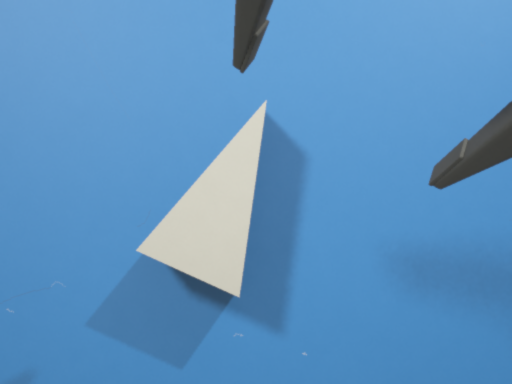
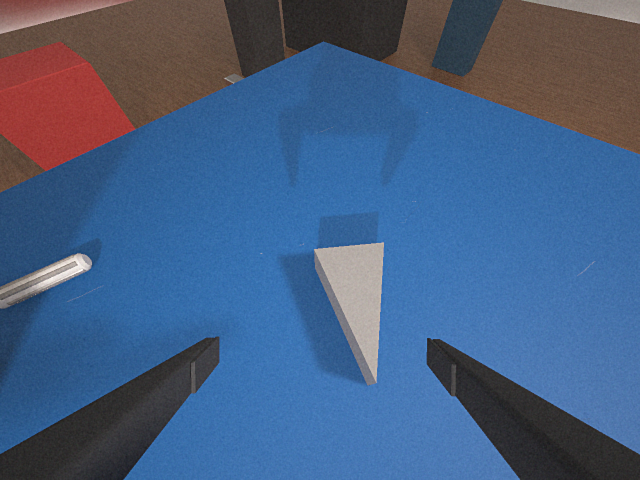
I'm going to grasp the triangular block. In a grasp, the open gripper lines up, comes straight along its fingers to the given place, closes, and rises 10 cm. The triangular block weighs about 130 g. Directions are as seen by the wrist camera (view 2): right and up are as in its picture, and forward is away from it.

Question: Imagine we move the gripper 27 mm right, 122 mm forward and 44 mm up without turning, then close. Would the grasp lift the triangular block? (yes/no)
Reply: no
